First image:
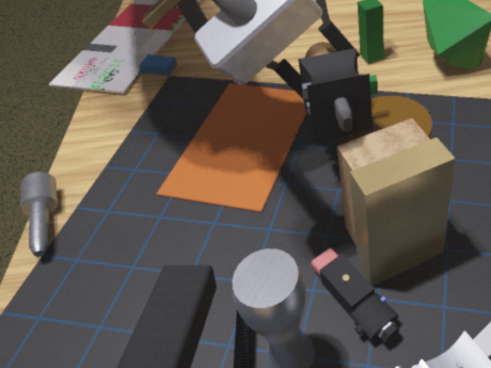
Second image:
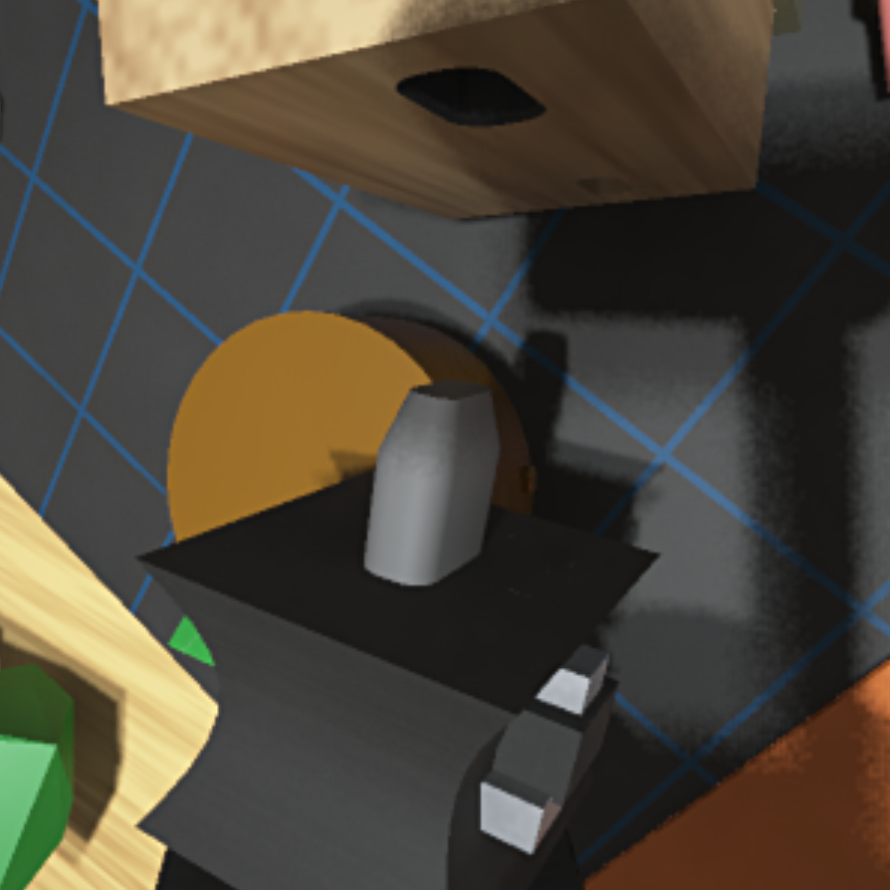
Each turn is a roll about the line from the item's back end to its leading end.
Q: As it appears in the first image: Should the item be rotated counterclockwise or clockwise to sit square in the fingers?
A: counterclockwise
